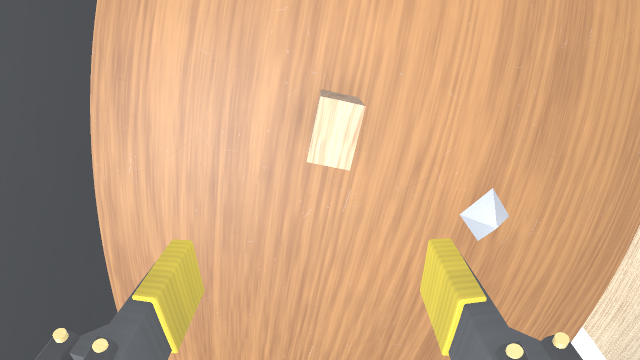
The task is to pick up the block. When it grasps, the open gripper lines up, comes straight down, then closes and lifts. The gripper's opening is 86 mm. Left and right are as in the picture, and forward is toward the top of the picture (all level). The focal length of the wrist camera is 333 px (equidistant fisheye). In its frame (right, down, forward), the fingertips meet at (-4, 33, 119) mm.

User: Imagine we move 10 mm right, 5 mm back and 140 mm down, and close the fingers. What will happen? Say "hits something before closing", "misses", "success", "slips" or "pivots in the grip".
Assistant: success

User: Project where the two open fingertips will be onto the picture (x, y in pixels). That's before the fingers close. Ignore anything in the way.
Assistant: (273, 163) and (385, 162)
